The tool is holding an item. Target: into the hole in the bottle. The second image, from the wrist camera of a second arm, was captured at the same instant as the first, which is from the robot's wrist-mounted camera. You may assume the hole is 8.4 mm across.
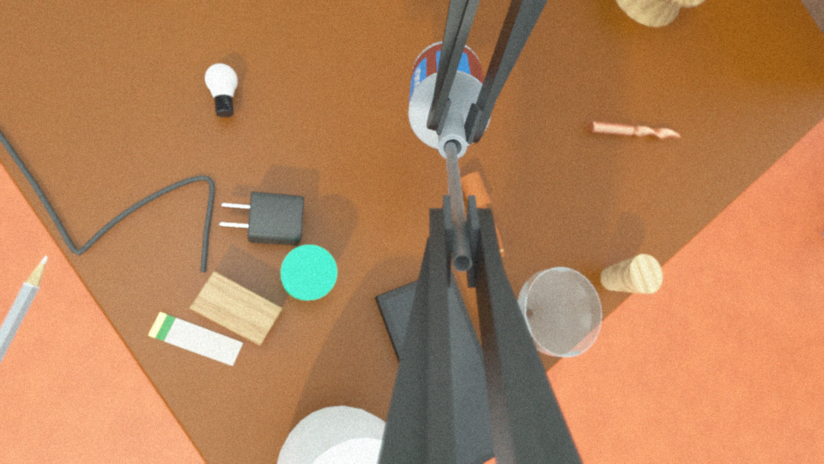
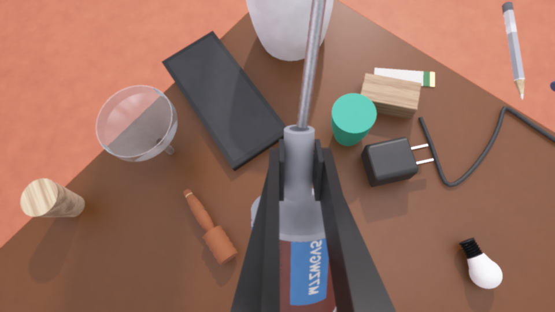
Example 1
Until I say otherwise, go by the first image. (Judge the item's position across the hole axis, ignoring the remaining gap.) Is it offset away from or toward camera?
Toward
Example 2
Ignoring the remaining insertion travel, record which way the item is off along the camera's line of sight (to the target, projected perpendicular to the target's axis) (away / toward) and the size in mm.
Toward, 1.1 mm
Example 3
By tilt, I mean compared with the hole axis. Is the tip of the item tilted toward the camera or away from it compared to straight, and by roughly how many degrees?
Away from the camera, 13°
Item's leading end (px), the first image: [450, 147]
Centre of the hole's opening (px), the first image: [452, 147]
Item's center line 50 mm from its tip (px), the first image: [454, 183]
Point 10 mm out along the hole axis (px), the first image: [453, 158]
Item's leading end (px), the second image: [302, 125]
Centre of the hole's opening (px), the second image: [299, 128]
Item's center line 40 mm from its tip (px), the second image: [316, 23]
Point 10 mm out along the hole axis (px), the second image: [299, 104]
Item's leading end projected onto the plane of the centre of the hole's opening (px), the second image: [302, 129]
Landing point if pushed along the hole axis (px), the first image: [450, 145]
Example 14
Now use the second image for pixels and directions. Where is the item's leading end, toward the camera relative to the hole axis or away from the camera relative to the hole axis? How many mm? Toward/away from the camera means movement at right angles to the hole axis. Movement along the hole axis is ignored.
Toward, 0.6 mm
